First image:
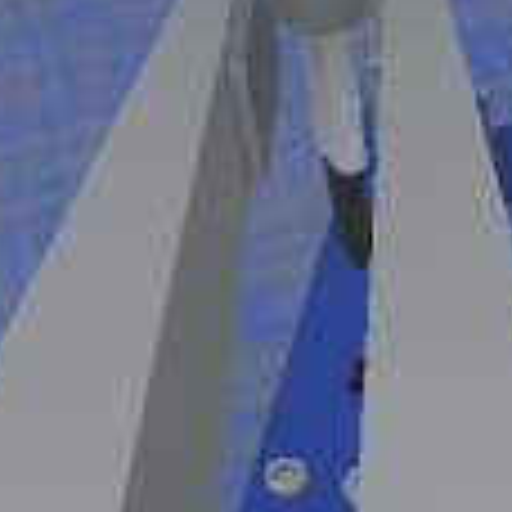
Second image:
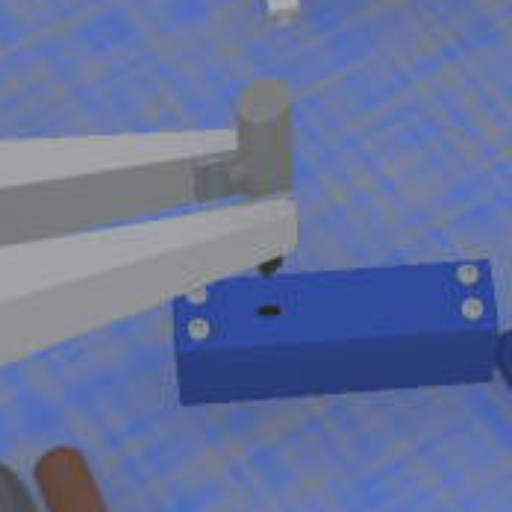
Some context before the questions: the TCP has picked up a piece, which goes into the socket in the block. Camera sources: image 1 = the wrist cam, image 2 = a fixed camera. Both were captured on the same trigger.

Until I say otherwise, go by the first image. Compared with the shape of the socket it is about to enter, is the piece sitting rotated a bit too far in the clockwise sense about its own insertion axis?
No
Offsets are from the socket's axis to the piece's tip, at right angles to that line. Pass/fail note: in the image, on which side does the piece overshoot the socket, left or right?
Right
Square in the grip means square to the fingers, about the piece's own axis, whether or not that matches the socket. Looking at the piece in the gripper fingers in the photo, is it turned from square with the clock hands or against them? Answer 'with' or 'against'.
against
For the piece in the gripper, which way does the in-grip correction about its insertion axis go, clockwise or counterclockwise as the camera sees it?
clockwise
